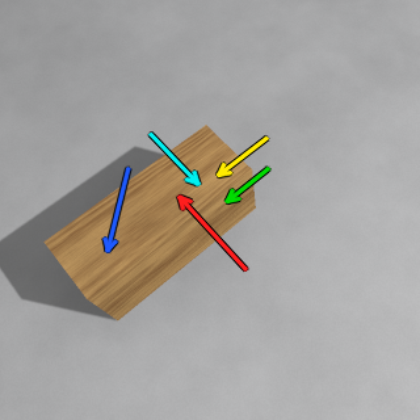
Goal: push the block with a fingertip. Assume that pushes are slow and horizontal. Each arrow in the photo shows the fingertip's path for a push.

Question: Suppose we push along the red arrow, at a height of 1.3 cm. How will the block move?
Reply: It slides, and turns counterclockwise by about 40° (seen from above).
